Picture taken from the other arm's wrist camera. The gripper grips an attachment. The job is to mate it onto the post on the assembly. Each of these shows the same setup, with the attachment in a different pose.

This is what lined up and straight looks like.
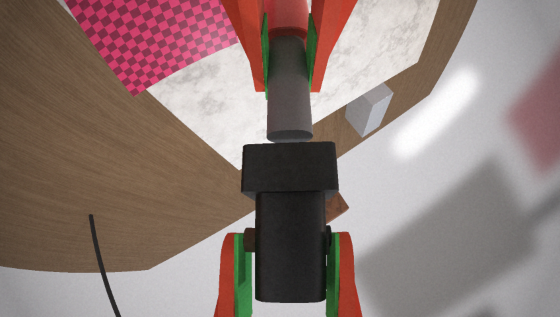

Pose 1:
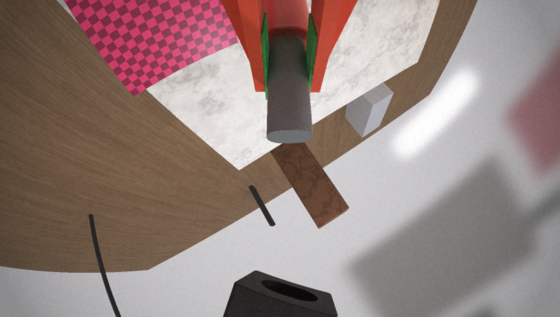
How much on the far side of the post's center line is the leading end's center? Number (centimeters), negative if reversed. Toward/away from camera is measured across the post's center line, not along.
-0.46
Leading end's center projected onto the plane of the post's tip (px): [288, 130]

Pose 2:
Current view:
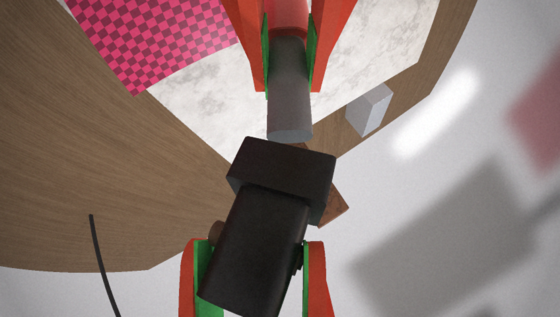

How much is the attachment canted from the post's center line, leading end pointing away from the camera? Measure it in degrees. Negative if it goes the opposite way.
14

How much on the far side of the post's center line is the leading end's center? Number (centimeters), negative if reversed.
-0.16
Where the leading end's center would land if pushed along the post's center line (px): [289, 134]

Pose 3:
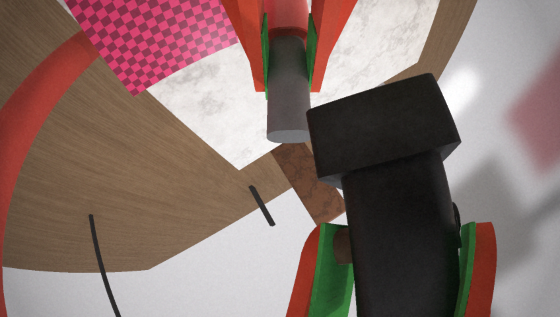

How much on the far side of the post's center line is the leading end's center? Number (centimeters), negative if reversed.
-2.01
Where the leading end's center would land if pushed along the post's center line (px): [369, 92]

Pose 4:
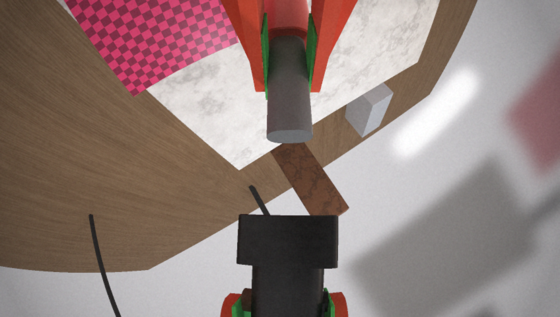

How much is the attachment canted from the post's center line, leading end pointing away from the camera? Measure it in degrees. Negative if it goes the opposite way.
1

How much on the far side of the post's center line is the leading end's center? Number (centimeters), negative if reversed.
0.00
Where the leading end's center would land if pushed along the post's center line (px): [289, 137]

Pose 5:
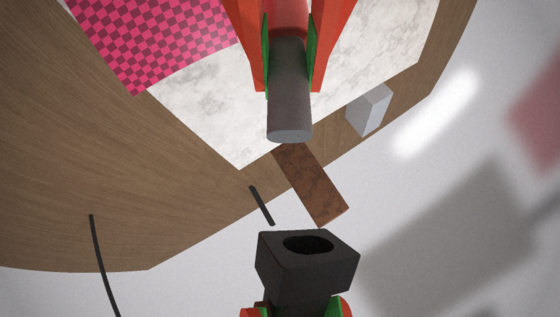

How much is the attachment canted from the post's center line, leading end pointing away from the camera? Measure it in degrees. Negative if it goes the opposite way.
-23

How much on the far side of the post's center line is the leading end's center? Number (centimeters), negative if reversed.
0.15
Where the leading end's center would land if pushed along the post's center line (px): [305, 138]

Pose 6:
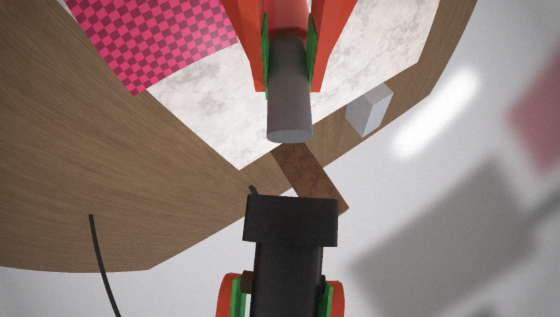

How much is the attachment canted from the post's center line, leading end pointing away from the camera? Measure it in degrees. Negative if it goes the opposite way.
5

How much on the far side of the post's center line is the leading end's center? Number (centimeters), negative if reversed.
0.45
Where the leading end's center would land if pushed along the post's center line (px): [291, 142]
